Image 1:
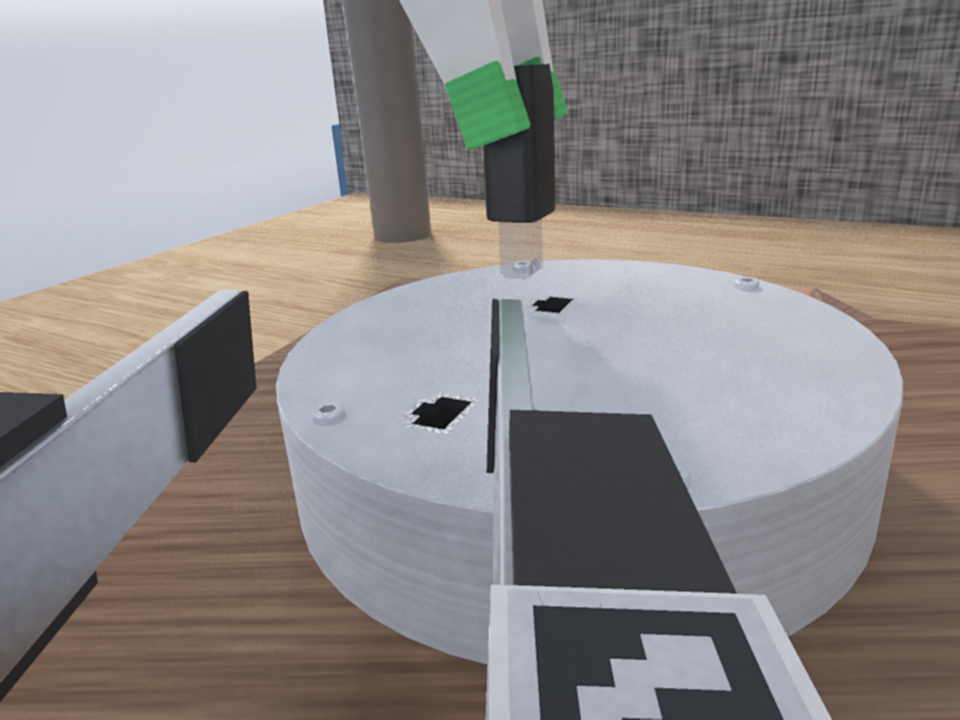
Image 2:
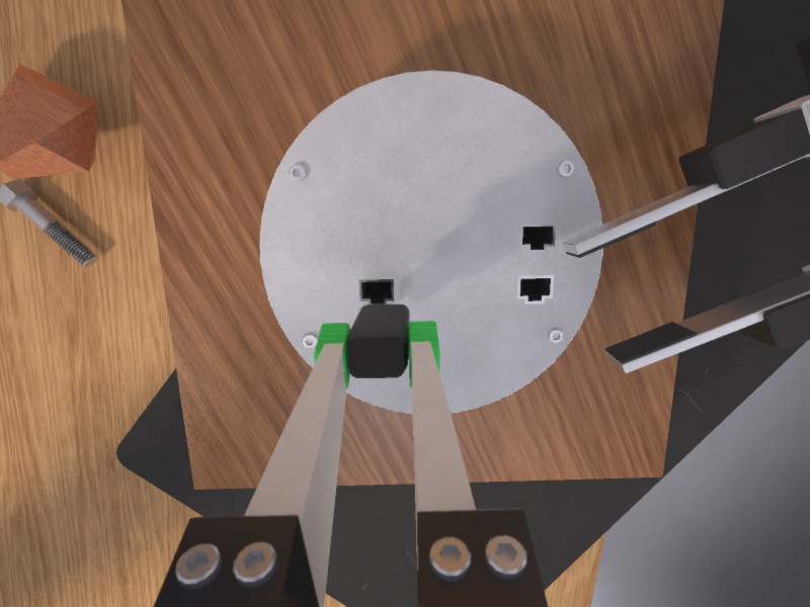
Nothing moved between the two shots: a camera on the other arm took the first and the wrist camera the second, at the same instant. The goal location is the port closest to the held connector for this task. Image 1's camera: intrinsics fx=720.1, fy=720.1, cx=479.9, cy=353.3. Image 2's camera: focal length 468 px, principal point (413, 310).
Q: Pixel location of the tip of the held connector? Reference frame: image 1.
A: (523, 273)
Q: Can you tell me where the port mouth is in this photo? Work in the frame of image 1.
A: (554, 304)
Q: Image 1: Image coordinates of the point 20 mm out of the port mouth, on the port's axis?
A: (552, 231)
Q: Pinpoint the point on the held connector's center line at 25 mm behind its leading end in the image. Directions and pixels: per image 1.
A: (520, 176)
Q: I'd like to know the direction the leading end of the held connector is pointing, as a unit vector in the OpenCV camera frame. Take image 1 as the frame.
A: [0.05, 0.93, 0.37]
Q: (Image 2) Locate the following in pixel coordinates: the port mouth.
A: (376, 290)
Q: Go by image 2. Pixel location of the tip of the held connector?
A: (387, 312)
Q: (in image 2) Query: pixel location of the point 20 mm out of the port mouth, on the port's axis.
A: (373, 301)
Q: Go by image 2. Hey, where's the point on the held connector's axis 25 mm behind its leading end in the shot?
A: (382, 331)
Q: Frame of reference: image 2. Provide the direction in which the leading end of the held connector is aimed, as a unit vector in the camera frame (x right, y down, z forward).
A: [0.01, -0.25, 0.97]
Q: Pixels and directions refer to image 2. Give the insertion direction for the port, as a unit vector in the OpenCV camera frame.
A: [-0.02, -0.24, 0.97]
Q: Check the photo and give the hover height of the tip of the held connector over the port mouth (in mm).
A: 9.8
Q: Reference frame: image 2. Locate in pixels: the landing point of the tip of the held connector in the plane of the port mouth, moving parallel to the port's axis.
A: (388, 306)
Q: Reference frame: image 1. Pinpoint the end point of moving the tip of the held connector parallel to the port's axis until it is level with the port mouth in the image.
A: (524, 308)
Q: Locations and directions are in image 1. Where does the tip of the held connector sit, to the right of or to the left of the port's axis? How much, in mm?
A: 7.9 mm left
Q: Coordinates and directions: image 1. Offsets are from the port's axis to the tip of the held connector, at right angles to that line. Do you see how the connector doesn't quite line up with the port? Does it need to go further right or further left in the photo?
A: It needs to go further right.
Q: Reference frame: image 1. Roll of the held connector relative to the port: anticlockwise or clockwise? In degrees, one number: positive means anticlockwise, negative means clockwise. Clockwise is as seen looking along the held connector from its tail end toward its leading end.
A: 0
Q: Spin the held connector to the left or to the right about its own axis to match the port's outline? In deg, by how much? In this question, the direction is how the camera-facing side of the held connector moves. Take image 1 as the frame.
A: 0°
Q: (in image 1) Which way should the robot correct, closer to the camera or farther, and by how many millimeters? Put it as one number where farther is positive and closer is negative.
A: +1.8 mm
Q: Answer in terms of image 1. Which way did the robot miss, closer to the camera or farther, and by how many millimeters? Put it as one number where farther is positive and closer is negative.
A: -1.8 mm
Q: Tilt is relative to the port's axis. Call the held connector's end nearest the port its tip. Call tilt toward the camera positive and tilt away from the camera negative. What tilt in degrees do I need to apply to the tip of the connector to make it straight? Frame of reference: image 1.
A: -2°
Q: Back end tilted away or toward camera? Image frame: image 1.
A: away
